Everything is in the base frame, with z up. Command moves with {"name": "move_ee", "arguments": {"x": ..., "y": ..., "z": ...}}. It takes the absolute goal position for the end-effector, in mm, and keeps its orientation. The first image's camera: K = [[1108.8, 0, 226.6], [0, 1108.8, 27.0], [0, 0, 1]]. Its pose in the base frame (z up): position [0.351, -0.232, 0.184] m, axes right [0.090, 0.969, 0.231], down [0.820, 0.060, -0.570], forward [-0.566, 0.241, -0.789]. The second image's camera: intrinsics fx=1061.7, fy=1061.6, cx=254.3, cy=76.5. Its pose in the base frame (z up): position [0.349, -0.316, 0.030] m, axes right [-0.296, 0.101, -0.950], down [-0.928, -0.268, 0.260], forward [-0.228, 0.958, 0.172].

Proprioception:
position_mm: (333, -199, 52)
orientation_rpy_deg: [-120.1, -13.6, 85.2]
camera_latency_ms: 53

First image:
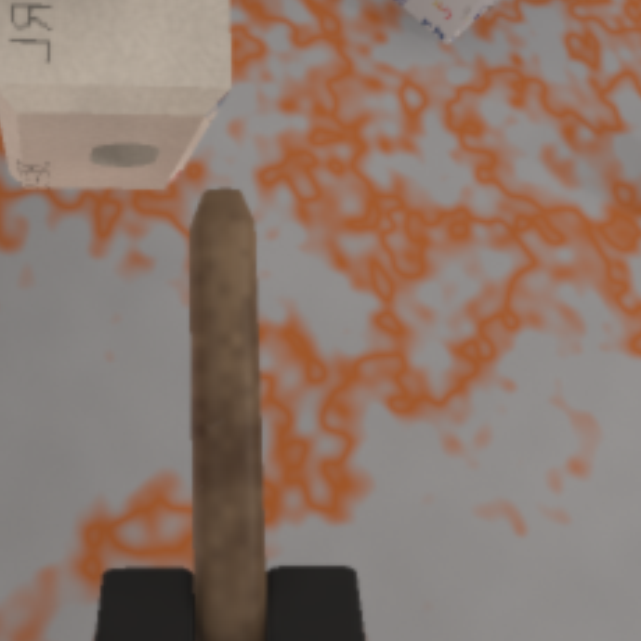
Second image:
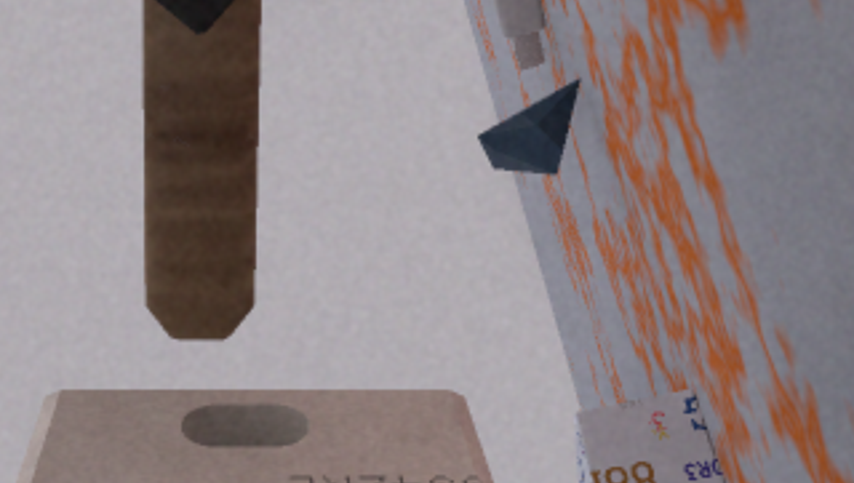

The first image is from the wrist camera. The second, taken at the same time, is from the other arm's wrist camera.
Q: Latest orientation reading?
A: [-120.1, -13.6, 85.2]
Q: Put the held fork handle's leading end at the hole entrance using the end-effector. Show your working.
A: Now at (333, -199, 52)
Move by (-7, -11, -5)
x: 333 - 7 = 326
y: -199 - 11 = -210
z: 52 - 5 = 47
Answer: {"name": "move_ee", "arguments": {"x": 326, "y": -210, "z": 47}}
